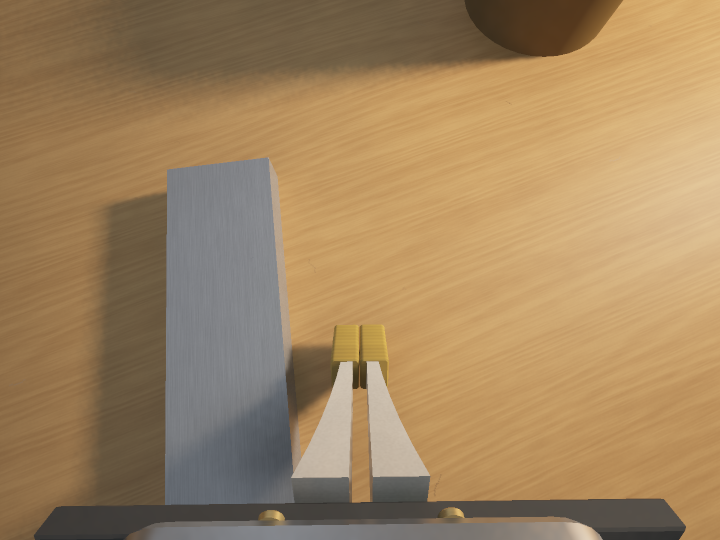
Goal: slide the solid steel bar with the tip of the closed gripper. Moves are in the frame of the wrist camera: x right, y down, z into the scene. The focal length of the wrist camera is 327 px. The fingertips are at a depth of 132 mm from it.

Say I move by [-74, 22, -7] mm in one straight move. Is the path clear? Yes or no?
No

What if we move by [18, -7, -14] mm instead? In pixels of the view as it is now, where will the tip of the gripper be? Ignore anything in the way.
[410, 327]

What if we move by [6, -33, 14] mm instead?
[373, 256]
